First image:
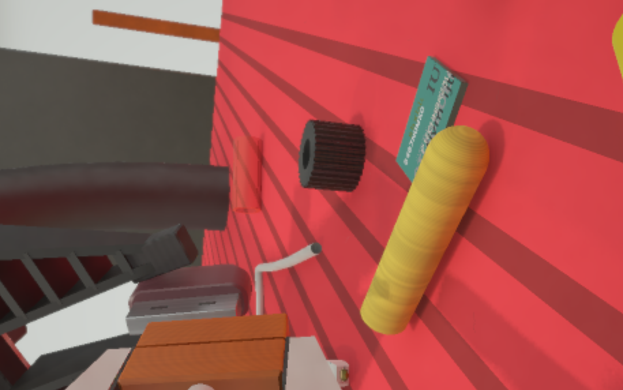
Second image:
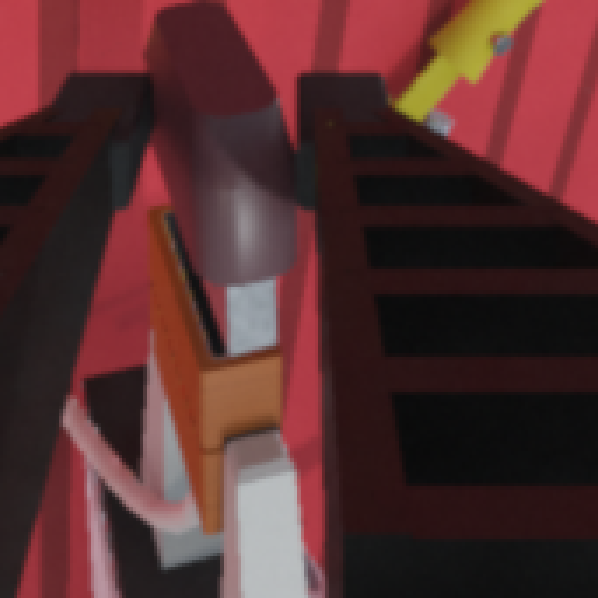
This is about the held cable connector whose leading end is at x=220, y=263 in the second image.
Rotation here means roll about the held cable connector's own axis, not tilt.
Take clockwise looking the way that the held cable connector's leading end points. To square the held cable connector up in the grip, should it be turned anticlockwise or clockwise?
clockwise

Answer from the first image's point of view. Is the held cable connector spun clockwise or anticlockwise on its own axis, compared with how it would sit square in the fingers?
clockwise

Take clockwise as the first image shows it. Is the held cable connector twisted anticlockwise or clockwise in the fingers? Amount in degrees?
clockwise, 18°

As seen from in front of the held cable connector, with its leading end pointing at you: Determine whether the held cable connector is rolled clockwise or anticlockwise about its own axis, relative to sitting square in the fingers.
clockwise
